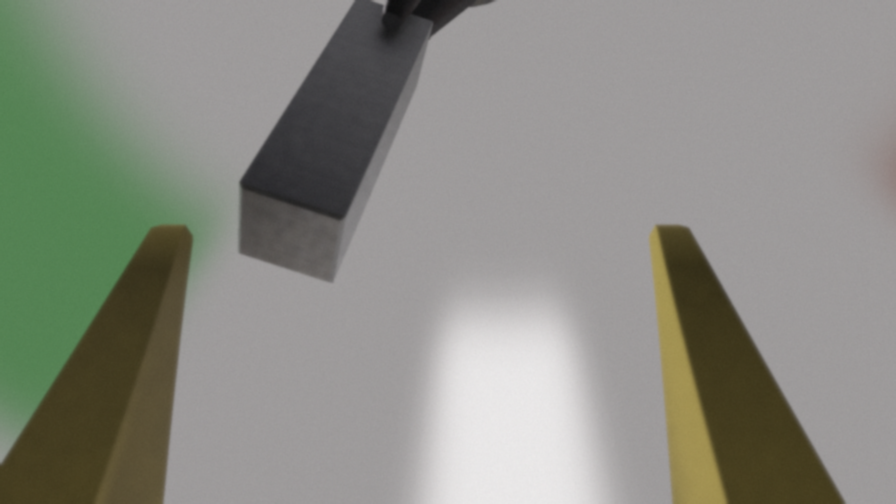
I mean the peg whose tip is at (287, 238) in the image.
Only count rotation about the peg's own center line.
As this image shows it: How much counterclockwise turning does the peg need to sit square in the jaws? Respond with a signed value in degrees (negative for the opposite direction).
-4
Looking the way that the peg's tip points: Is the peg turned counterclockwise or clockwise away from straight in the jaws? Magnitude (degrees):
clockwise, 4 deg
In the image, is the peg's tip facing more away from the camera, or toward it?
toward
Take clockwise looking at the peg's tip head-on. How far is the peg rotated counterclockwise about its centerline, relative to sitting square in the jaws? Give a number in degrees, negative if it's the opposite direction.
+4
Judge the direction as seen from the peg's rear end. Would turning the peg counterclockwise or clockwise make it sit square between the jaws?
counterclockwise
